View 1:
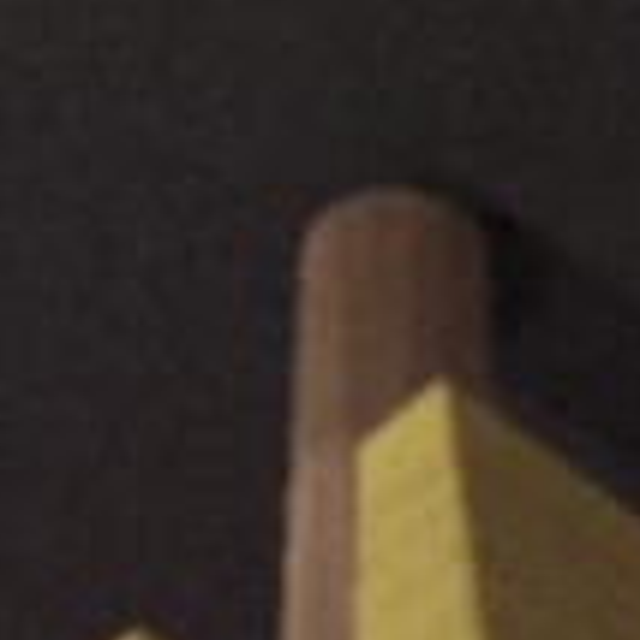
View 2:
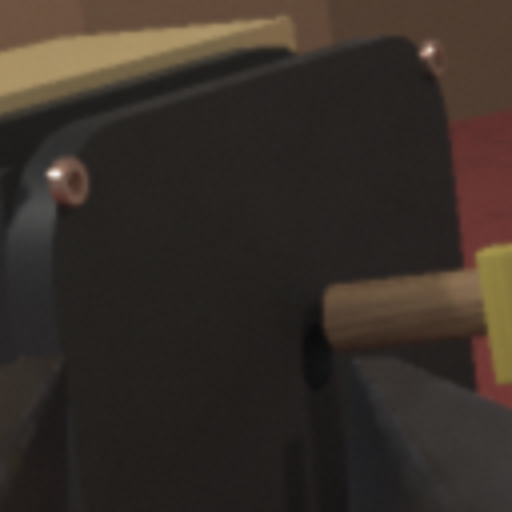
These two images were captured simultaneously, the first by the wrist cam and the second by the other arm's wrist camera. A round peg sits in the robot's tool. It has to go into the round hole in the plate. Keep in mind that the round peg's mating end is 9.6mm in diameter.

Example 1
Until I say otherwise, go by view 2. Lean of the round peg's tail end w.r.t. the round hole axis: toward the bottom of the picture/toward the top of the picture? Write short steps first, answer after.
Tip at (336, 318)
20 mm back along its center line: (467, 304)
If it were straight, that would be at (464, 316)
The difference has a component of 12.6 px toward the top of the picture
At about 7.14 px/mm, that's 12.6 / 7.14 = 1.8 mm
Its tail end leans asin(1.8 / 20) = 5° that way, so its tip points toward the bottom of the picture
Answer: up

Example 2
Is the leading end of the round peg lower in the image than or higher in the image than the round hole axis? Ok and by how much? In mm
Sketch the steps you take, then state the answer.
Tip at (336, 318), round hole at (317, 357)
Gap along the axis ≈ 3.4 mm
Pushed straight in, it lands at (315, 318)
Its miss has a component of 39.1 px toward the top of the picture
Scale that way ≈ 6.89 px/mm
Offset = 39.1 / 6.89 = 5.7 mm
Answer: higher, 5.7 mm

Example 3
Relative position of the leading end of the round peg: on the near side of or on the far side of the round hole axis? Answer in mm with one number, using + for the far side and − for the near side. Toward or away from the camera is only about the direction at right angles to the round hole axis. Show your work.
View 2: tip at (336, 318), round hole at (317, 357)
View 1: tip at (394, 262), round hole at (463, 275)
Let g be the gap along the axis, d the offset away from view 2's camera, and s the offset downward in view 2
s ≈ -5.7 mm
In view 2 it looks 2.8 mm out along the axis: 0.89 g + 0.46 d = 2.8
In view 1 it looks -3.6 mm across the axis (right is positive): 0.83 d + 0.56 s = -3.6
Solving: g = 3.4 mm, d = -0.5 mm
Answer: -0.5

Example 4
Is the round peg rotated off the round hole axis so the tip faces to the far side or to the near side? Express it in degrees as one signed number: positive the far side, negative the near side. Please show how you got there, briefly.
If it were straight, the round peg would be seen about 63° from end-on
It's seen about 68° from end-on
Its tail end leans 68 - 63 = 5° to the far side, so its tip points to the near side
Answer: -5
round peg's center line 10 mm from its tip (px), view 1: (394, 390)
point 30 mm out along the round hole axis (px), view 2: (509, 357)
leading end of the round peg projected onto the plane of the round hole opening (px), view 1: (395, 215)
